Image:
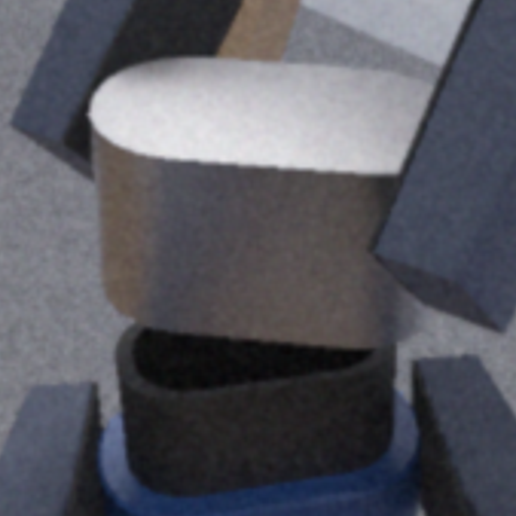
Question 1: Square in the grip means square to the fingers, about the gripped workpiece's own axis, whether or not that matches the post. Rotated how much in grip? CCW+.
+29°
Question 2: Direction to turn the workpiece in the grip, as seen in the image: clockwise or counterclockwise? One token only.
clockwise
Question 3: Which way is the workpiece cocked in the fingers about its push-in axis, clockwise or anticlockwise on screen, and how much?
anticlockwise, 29°
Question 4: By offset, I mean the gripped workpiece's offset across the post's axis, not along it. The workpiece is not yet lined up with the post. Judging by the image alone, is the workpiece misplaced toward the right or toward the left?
Toward the right
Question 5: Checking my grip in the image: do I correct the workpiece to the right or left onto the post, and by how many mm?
Left, 2.1 mm
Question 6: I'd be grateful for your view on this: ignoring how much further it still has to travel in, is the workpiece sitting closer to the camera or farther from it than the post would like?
closer
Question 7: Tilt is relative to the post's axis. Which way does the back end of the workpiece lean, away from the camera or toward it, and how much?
Toward the camera, 3 degrees.
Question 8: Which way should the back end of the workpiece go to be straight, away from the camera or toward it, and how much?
Away from the camera, 3 degrees.
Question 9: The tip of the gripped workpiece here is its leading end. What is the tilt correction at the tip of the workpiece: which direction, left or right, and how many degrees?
Right, 3°
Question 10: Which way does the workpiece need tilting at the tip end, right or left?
Right
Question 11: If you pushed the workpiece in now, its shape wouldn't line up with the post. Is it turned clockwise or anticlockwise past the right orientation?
It's turned clockwise past it.
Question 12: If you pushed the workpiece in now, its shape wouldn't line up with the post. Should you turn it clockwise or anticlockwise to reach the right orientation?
Turn it anticlockwise.
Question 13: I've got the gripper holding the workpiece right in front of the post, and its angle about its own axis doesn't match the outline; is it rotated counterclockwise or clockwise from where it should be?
It's rotated 16° clockwise from where it should be.
